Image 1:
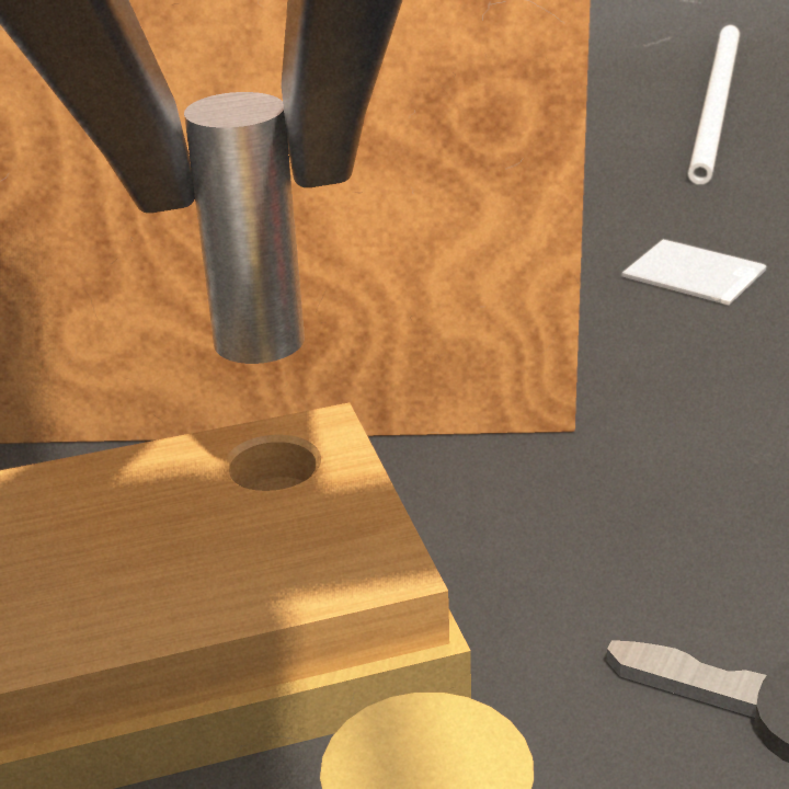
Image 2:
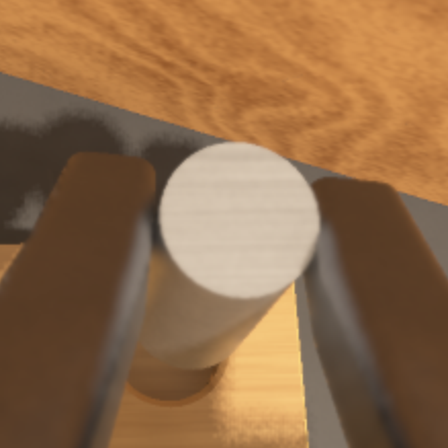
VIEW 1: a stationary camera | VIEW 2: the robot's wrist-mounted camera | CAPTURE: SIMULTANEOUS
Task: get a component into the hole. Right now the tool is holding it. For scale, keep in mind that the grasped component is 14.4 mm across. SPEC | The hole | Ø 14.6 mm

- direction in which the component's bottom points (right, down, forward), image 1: [0.04, 0.85, 0.53]
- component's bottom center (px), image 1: [259, 340]
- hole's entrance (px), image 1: [272, 461]
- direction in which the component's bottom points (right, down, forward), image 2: [-0.01, 0.39, 0.92]
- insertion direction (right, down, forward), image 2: [-0.01, 0.39, 0.92]
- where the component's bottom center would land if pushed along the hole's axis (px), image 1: [272, 461]
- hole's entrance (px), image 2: [167, 342]
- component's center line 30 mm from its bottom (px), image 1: [240, 162]
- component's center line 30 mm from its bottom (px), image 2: [226, 240]
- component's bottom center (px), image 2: [188, 306]
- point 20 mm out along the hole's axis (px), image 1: [261, 358]
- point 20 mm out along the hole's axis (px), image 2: [185, 311]
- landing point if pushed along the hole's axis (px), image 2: [167, 343]
